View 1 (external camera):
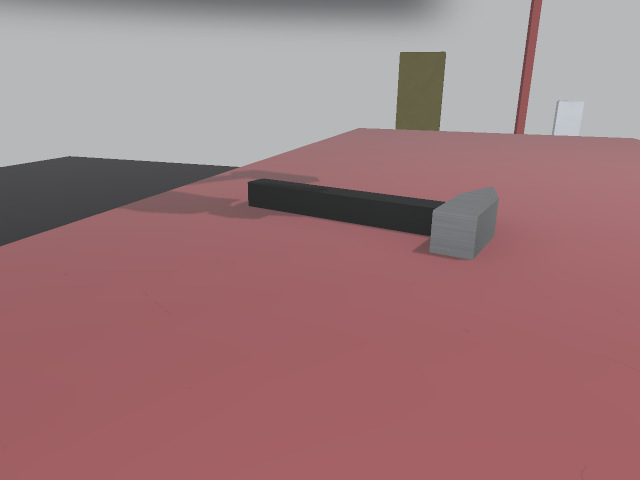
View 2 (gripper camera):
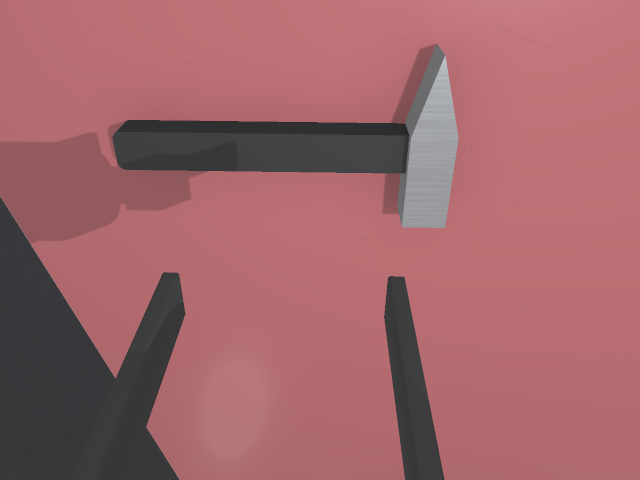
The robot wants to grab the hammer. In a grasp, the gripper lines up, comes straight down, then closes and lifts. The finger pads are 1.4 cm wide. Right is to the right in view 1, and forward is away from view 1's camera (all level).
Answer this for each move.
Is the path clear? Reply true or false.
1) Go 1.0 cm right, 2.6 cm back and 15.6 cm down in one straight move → false
